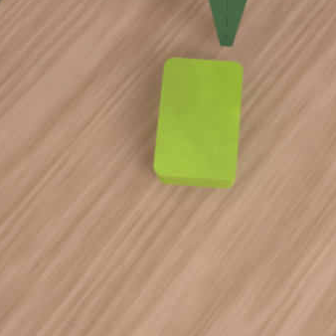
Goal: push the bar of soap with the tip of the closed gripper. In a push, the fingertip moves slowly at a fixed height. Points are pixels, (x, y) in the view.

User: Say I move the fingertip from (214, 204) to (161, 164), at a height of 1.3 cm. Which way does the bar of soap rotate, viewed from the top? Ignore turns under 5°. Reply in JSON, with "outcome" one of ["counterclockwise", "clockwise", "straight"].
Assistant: {"outcome": "clockwise"}

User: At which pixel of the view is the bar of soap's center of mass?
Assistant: (199, 123)

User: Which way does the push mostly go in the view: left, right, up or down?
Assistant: left
